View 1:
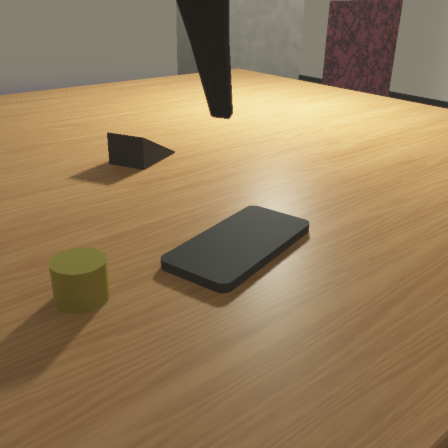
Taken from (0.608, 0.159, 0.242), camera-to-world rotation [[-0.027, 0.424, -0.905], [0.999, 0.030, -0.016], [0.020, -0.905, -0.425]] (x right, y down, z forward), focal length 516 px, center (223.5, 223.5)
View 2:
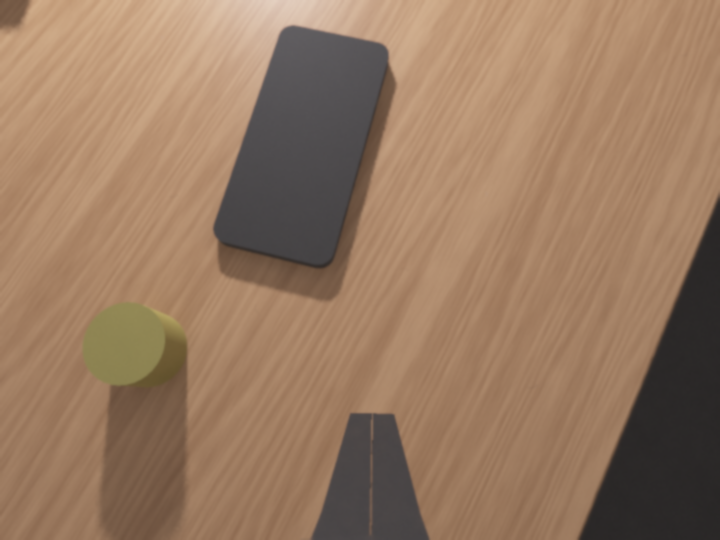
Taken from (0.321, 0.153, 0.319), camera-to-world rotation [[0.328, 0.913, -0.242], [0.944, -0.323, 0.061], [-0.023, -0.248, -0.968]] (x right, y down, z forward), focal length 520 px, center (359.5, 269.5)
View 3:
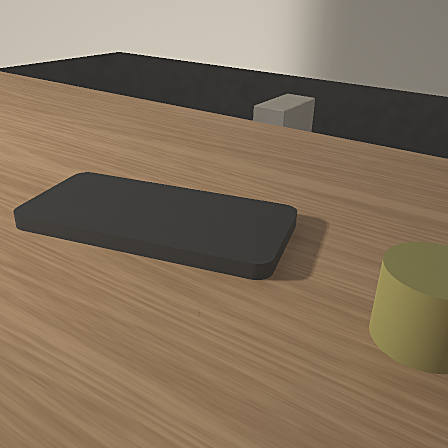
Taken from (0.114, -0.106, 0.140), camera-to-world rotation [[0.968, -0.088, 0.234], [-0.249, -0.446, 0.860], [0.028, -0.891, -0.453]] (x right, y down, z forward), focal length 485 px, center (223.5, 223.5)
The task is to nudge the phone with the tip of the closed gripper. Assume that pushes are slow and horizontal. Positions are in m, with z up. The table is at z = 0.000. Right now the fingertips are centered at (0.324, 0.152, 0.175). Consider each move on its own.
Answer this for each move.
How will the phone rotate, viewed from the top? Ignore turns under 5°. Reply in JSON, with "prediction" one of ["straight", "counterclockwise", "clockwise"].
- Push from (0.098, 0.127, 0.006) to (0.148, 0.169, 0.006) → {"prediction": "straight"}
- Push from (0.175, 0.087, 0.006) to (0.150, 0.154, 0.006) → {"prediction": "counterclockwise"}
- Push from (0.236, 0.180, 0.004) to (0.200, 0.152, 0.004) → {"prediction": "clockwise"}
